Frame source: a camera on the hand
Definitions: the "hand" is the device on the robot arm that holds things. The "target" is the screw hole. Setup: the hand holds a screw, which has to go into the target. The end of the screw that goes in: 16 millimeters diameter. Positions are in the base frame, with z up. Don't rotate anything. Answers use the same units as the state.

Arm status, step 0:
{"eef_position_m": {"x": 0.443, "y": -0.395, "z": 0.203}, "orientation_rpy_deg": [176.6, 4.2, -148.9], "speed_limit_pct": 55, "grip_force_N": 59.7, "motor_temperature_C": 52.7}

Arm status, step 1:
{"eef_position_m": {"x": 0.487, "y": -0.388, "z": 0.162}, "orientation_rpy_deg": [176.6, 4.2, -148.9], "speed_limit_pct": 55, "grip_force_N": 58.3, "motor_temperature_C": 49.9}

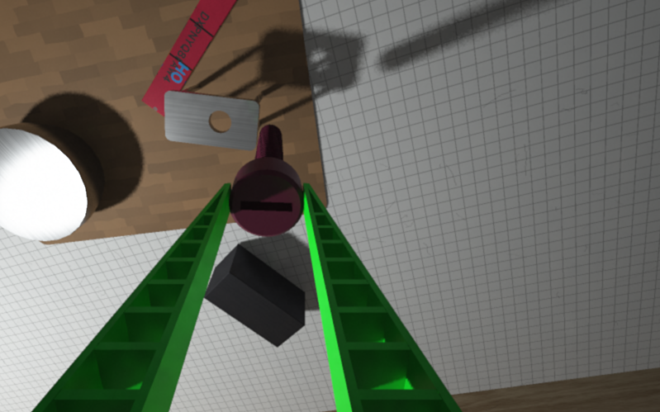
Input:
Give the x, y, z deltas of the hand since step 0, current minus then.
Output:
{"x": 0.044, "y": 0.007, "z": -0.041}

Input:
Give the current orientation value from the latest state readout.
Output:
[176.6, 4.2, -148.9]
